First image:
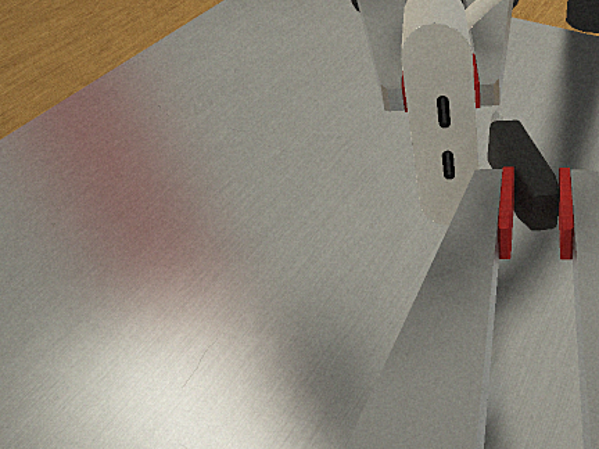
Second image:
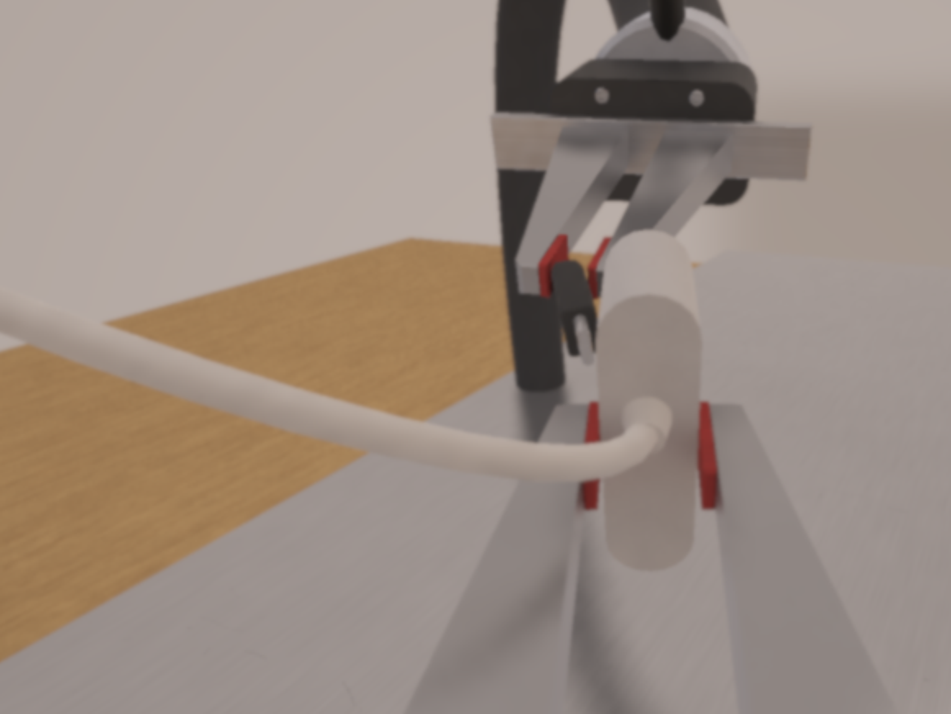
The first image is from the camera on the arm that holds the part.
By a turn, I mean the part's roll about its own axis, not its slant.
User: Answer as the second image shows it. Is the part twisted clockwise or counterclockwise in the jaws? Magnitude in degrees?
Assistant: Counterclockwise, 7 degrees
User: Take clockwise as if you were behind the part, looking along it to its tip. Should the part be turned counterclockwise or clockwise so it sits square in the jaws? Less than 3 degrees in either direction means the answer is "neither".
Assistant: Counterclockwise
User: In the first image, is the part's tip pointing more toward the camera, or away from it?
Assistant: Away
